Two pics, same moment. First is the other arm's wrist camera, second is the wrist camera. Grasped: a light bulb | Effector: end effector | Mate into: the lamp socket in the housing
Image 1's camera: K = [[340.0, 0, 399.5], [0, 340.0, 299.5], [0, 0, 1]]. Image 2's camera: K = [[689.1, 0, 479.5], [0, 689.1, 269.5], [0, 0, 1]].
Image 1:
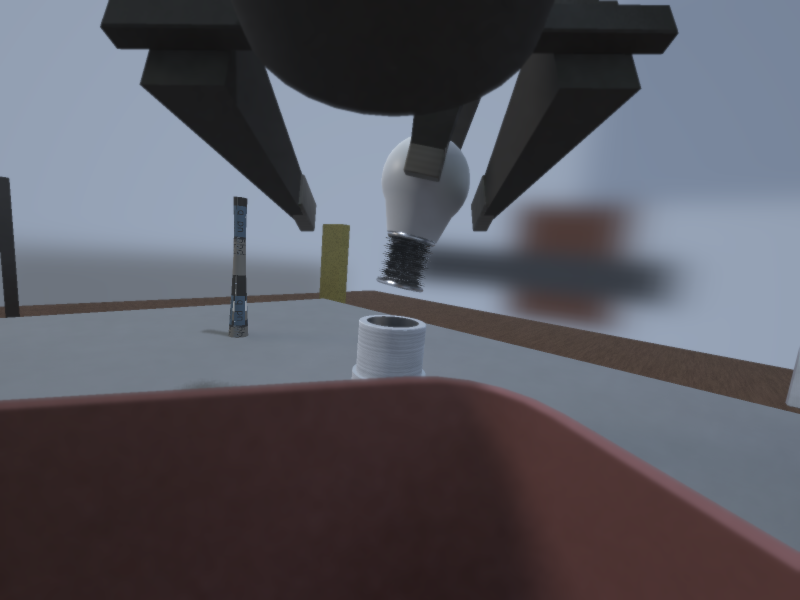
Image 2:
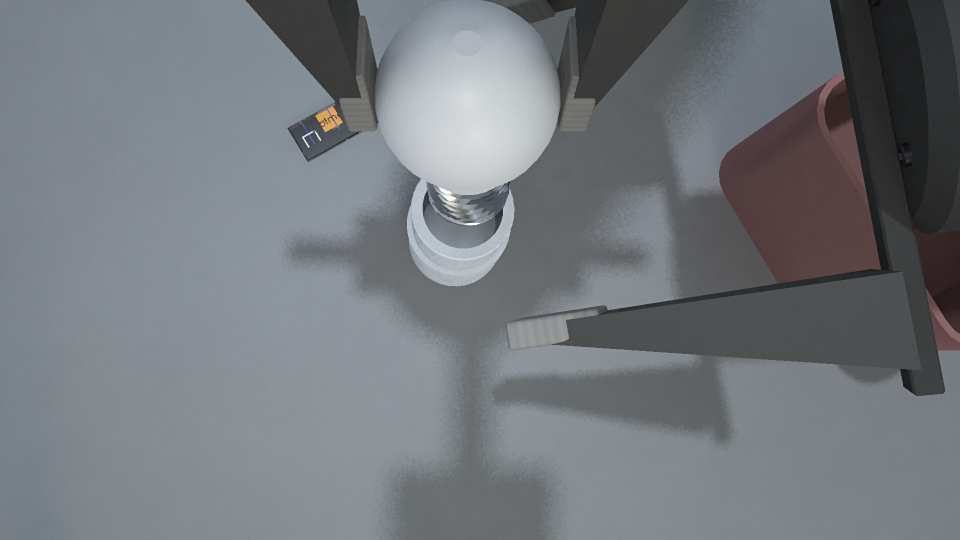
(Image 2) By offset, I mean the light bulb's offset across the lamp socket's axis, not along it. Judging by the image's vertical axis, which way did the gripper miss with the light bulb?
Up
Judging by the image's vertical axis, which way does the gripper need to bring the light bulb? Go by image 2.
Down
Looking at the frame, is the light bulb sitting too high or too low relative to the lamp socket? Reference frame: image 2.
Too high
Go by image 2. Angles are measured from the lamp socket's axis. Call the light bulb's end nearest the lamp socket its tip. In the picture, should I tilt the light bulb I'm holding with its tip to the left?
Yes
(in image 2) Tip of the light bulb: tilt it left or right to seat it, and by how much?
Left by 3.6°
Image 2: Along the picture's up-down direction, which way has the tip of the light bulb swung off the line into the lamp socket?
Downward
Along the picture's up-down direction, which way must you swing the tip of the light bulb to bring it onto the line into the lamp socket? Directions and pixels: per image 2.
Upward
